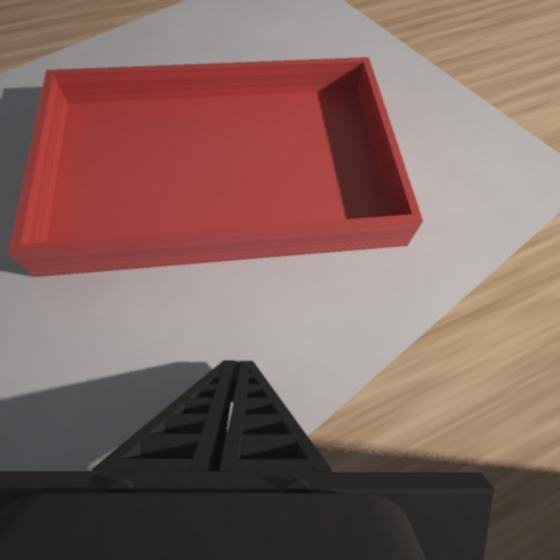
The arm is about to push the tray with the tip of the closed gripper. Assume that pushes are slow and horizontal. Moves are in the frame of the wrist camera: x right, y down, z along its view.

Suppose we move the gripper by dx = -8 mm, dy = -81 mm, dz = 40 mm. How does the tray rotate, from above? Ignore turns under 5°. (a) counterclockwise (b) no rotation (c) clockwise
b
